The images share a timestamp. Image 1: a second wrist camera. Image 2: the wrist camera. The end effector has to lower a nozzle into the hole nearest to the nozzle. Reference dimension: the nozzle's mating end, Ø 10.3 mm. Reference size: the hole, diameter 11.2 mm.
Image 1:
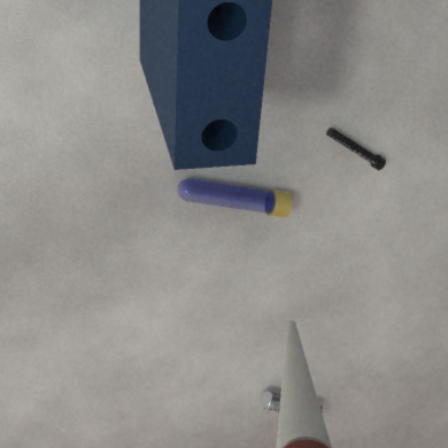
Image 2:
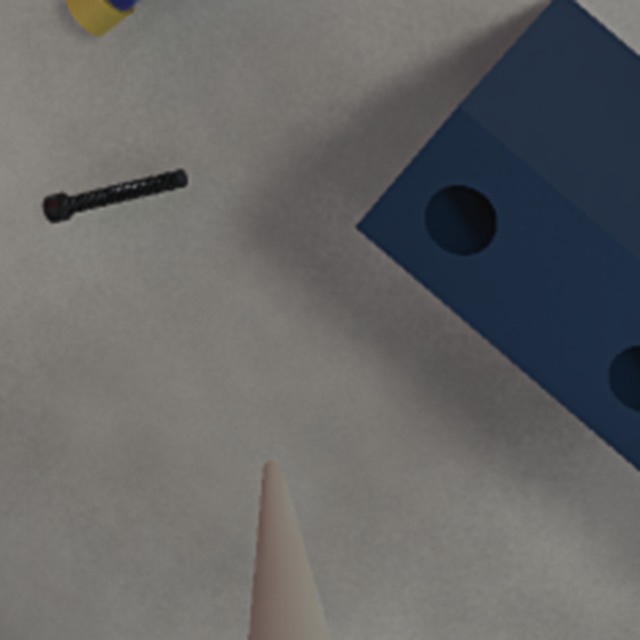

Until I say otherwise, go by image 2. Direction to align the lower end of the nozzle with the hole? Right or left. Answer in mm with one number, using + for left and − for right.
0.3
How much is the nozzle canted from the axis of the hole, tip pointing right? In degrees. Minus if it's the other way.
-23
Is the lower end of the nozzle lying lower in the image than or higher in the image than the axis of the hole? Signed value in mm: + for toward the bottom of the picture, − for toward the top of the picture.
-1.2
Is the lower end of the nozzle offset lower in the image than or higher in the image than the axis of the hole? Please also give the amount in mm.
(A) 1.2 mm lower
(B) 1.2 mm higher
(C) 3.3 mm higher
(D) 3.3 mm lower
B
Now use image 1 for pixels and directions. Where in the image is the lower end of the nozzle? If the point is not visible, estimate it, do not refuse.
(291, 324)
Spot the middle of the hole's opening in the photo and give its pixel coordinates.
(219, 135)
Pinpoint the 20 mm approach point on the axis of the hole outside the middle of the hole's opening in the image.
(234, 172)
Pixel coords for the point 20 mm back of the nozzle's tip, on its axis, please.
(295, 369)
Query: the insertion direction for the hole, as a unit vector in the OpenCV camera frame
[-0.26, -0.64, 0.72]
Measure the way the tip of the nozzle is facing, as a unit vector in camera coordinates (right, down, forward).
[-0.02, -0.40, 0.92]
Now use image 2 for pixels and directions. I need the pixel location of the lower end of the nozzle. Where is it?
(272, 468)
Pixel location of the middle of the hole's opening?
(460, 220)
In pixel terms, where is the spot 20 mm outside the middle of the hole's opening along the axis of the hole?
(424, 270)
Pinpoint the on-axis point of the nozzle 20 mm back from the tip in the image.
(281, 563)
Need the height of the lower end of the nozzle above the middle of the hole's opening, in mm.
81.7
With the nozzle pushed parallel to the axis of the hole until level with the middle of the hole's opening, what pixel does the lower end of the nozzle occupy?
(463, 213)
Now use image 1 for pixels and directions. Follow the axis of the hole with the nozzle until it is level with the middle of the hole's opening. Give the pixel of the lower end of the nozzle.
(215, 136)
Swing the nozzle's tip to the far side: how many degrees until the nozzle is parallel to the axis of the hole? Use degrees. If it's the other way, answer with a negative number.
-22
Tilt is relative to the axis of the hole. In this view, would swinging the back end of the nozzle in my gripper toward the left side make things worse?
Yes
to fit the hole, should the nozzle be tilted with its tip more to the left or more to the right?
left
